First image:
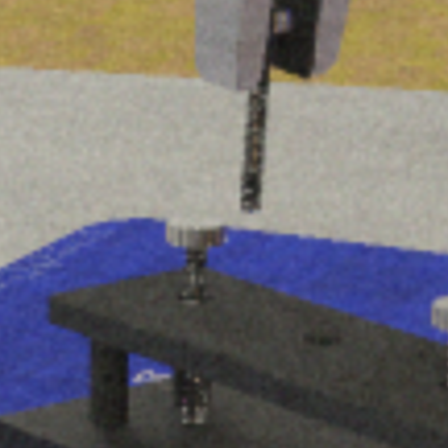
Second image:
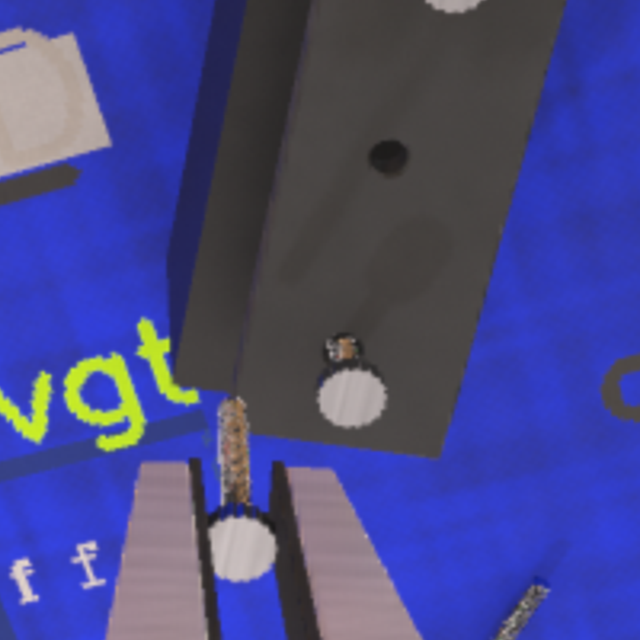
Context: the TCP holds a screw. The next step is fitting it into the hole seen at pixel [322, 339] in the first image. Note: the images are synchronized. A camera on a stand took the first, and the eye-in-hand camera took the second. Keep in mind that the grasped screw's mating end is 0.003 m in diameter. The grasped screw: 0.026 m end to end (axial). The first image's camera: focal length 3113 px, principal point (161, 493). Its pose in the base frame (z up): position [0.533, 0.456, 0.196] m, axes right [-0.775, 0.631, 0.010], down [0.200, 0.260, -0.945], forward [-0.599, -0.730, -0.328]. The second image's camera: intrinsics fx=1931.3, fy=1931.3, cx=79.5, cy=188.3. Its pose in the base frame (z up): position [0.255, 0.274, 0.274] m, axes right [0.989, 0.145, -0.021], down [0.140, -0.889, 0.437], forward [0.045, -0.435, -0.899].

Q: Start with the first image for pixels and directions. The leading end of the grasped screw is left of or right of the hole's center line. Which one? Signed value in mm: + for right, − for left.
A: -9.2

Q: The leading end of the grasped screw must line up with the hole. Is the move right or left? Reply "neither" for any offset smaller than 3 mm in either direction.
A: right

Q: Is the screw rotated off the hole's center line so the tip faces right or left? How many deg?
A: left, 3 degrees

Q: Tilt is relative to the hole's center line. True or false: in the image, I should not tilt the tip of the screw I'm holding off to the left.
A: True

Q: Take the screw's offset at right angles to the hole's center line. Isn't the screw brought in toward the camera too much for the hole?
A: No

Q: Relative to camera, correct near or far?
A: Near

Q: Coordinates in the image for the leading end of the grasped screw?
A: (249, 210)

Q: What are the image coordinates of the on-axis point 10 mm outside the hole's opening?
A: (324, 257)

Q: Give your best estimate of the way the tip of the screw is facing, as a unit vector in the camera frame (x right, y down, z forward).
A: [-0.06, 0.94, 0.34]

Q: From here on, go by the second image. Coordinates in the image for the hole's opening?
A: (389, 158)

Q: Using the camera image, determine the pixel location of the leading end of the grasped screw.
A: (232, 408)

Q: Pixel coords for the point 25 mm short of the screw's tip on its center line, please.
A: (238, 543)

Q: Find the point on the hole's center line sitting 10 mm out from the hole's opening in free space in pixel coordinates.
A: (401, 201)

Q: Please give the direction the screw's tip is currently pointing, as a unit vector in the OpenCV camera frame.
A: [0.05, -0.40, 0.92]

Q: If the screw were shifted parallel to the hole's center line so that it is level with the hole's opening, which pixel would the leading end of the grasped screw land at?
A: (228, 366)

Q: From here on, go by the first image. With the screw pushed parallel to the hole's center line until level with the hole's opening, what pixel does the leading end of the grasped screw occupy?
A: (248, 275)
